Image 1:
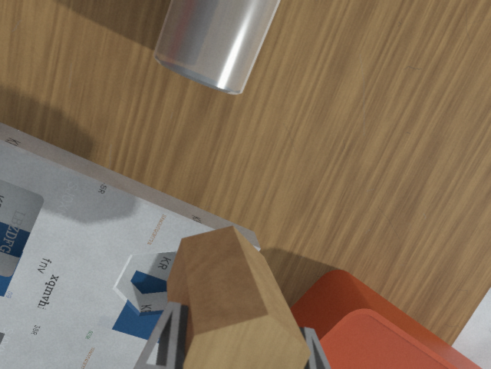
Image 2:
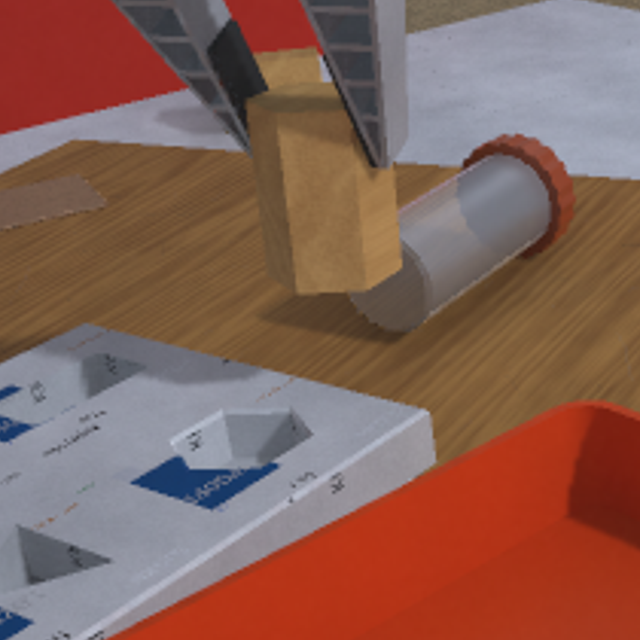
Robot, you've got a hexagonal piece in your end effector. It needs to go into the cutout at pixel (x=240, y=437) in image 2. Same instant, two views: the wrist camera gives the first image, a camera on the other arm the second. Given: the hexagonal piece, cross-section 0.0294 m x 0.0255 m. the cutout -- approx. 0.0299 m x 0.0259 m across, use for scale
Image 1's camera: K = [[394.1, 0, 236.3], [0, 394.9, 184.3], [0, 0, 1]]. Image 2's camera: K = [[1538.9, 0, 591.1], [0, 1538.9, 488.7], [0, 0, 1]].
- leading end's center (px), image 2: (335, 272)
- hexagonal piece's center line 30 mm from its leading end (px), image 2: (320, 137)
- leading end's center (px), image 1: (216, 269)

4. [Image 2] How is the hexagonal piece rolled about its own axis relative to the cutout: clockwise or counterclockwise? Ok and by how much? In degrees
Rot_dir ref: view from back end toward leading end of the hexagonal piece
counterclockwise, 9°

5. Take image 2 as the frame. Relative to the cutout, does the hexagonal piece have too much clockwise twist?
No.

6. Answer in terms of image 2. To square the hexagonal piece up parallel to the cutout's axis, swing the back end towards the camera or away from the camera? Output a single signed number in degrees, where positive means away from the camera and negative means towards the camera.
-1

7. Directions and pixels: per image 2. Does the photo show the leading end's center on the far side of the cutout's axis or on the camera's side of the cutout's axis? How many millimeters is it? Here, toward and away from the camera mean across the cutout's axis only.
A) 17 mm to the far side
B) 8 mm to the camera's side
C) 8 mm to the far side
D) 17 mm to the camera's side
A

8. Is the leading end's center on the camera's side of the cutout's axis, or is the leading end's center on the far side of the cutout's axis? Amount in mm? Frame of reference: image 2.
far side, 17 mm

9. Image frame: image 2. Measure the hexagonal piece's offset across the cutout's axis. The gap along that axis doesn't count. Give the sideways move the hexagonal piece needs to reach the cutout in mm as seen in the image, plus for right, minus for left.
-26 mm

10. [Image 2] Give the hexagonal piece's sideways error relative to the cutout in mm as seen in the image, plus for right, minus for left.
+26 mm
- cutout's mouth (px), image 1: (156, 284)
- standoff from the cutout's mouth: 28 mm

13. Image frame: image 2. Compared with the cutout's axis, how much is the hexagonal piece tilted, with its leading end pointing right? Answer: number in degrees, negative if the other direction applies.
-3
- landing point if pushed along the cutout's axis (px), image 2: (353, 385)
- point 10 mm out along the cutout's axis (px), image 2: (232, 396)
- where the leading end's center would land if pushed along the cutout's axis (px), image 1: (208, 224)
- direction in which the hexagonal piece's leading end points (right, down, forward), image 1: [-0.19, -0.35, 0.92]
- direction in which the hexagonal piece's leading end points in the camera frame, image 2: [0.02, 0.88, 0.47]
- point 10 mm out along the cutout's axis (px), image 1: (155, 302)
